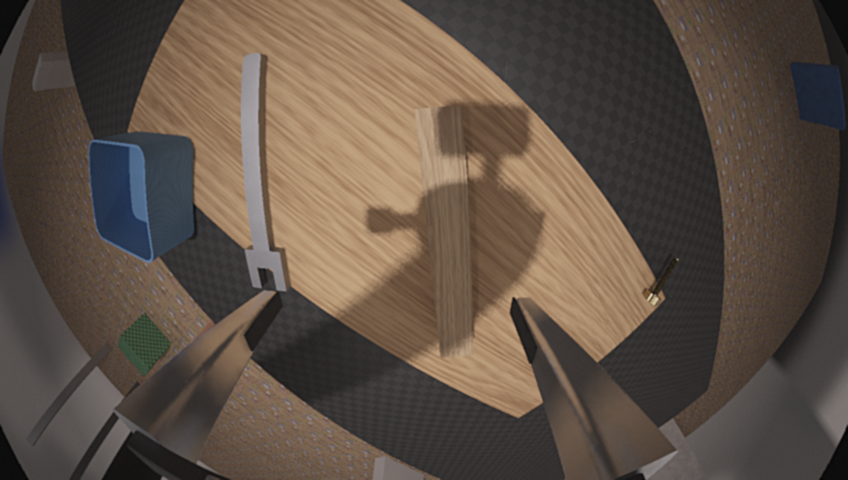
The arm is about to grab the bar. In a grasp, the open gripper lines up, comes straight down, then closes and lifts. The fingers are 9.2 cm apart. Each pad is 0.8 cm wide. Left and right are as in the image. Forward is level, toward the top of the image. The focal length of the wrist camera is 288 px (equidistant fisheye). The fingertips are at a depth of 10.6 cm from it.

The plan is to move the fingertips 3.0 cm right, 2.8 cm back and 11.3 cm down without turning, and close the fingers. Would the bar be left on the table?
No.

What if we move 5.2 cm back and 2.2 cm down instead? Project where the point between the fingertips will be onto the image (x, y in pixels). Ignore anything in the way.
(401, 358)

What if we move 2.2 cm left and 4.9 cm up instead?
(290, 405)

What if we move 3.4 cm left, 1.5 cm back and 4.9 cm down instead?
(342, 275)

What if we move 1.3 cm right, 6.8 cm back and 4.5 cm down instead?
(426, 350)
